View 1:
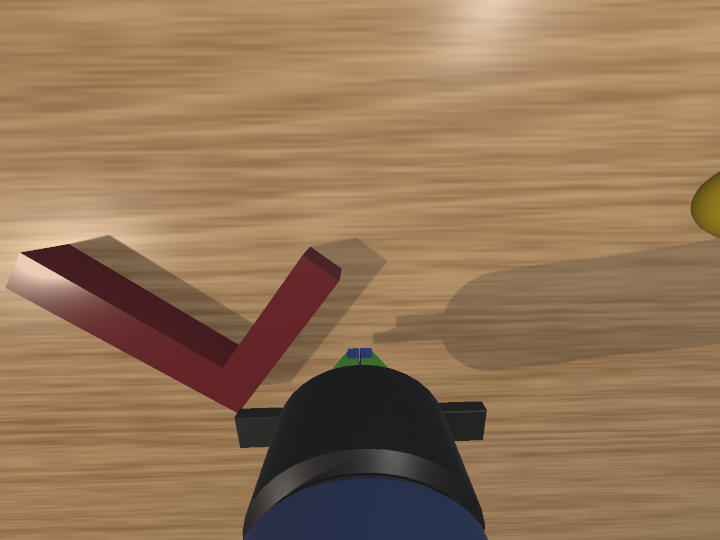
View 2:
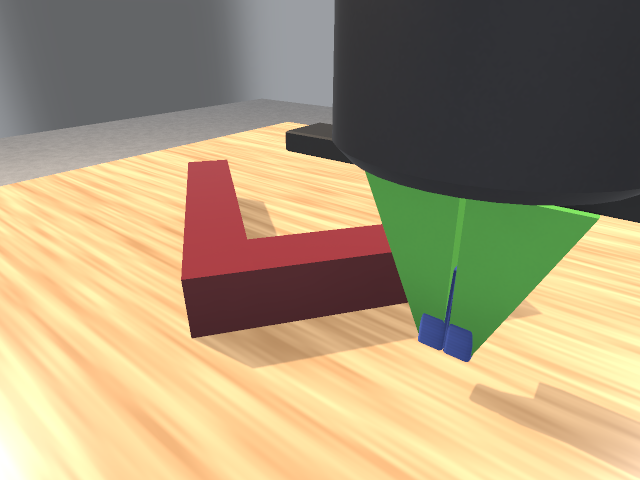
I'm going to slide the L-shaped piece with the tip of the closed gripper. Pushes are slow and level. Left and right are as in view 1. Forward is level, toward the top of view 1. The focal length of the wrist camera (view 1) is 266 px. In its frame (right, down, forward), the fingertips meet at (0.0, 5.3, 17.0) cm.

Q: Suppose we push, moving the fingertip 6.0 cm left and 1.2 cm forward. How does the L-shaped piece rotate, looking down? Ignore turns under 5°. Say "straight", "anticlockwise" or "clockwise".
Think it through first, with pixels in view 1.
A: The push goes from (359, 353) to (263, 337).
In view 1, it goes mostly left.
The center of mass is at (203, 325).
The push's line passes through the center of mass.
Pushing left, through the center of mass, slides it with almost no turn.
Answer: straight
